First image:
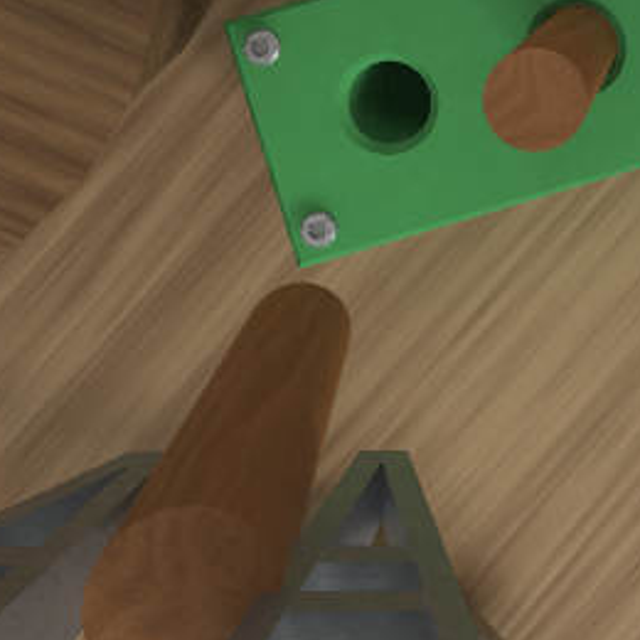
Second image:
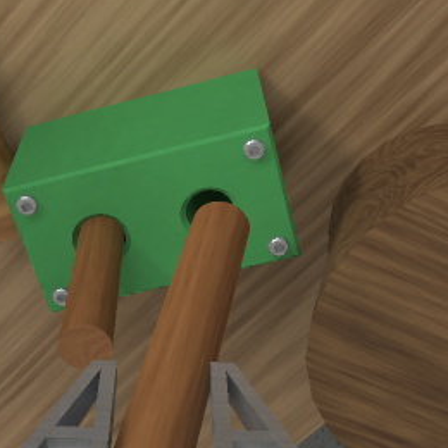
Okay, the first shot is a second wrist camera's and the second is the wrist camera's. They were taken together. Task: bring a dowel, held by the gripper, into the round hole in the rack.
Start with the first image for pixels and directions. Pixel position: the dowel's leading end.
(298, 333)

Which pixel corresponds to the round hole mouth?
(387, 103)

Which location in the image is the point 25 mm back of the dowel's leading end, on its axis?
(274, 390)

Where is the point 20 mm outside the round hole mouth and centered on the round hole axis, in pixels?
(353, 127)

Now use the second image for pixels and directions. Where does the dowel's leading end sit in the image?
(221, 226)

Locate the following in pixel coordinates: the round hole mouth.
(210, 214)

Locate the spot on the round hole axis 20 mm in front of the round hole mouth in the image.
(212, 250)

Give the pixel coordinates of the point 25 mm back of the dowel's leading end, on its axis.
(200, 296)

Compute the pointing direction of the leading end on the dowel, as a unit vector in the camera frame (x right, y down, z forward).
[0.20, -0.53, 0.82]

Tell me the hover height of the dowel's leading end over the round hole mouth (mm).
45.5 mm

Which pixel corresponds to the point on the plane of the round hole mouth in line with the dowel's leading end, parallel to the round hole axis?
(213, 143)

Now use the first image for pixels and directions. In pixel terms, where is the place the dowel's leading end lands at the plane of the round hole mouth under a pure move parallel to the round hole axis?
(387, 234)

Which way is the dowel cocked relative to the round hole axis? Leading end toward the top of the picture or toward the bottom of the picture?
down

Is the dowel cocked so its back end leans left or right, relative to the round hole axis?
right

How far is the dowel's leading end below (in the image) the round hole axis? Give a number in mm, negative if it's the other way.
20.7

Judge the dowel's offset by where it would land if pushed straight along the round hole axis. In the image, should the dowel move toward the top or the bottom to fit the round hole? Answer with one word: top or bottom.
top

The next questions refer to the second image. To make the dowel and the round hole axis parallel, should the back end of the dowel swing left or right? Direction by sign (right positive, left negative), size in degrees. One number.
12.0

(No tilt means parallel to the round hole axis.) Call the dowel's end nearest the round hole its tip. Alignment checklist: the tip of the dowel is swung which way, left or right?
right
